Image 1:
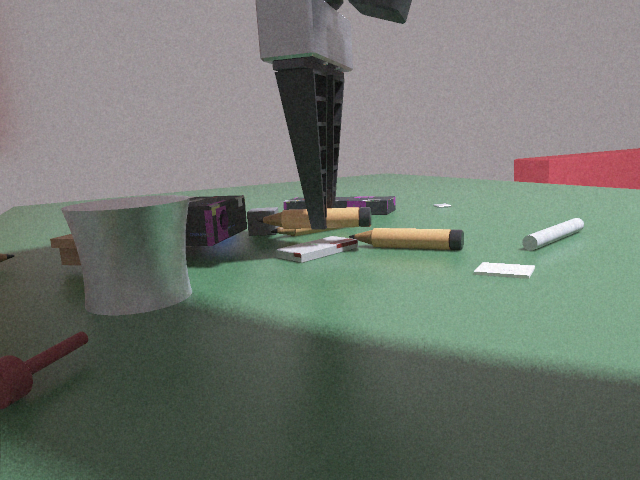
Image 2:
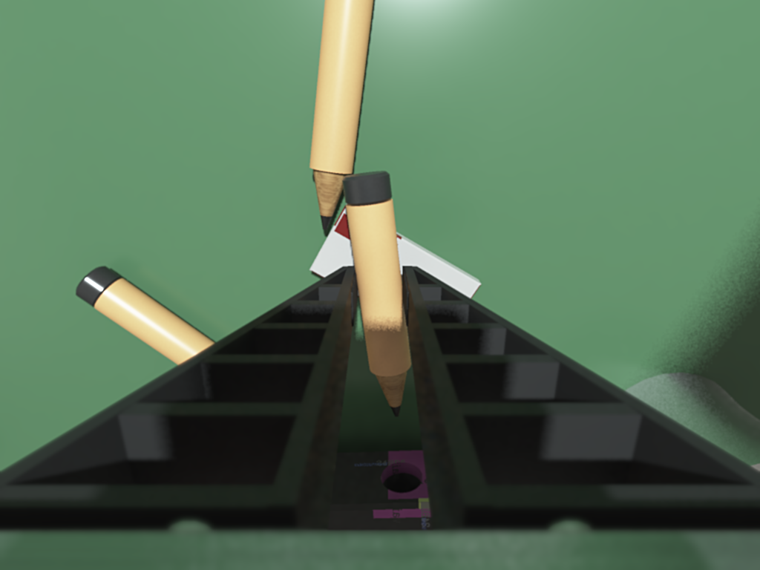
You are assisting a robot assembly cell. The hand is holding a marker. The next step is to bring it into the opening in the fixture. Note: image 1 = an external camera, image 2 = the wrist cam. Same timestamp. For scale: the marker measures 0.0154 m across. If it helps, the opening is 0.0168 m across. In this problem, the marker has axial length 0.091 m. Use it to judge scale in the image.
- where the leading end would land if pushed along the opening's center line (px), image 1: [224, 221]
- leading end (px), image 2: [396, 415]
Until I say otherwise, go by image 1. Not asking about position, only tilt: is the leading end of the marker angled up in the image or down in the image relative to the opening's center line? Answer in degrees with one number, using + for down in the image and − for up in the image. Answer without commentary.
0
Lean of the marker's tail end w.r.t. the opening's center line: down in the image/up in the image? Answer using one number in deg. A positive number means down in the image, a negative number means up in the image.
0
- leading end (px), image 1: [257, 220]
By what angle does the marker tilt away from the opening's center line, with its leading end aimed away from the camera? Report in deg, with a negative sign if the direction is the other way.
-4
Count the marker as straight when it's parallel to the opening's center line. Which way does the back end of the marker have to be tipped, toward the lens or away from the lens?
Toward the lens
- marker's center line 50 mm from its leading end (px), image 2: [381, 294]
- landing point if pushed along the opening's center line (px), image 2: [399, 474]
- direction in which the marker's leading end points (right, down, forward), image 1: [-0.99, 0.02, 0.17]
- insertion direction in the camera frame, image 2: [0.06, 0.95, 0.32]
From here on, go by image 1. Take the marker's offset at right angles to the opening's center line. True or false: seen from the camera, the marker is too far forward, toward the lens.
False
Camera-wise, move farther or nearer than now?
Nearer
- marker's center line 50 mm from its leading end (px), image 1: [318, 218]
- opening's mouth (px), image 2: [401, 476]
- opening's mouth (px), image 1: [224, 219]
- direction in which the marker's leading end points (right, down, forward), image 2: [0.12, 0.94, 0.31]
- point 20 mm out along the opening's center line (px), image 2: [399, 435]
